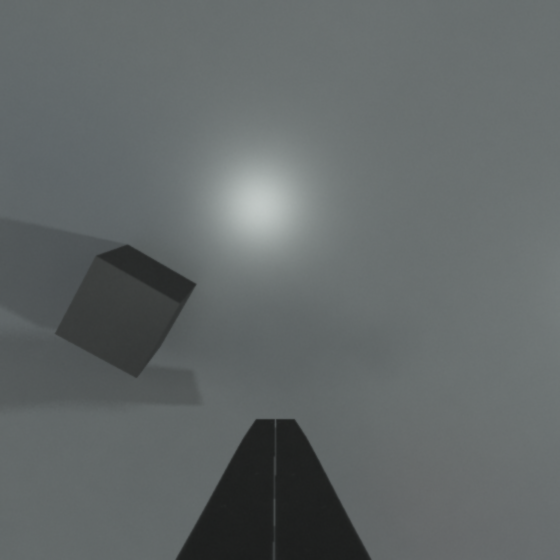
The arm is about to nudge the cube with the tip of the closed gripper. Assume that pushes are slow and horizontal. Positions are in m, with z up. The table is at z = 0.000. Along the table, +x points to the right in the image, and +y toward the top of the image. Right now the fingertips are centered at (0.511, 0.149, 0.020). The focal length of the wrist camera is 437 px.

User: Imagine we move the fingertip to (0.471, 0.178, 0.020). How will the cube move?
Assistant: It slides, and turns clockwise by about 25° (seen from above).

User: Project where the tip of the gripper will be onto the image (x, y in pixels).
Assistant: (130, 339)

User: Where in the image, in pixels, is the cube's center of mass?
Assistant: (132, 306)

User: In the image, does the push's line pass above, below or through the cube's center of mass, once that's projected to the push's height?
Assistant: Below it

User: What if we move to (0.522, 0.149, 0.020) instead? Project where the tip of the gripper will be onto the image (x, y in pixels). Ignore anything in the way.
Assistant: (312, 434)

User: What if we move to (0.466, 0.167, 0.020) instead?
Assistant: (116, 377)
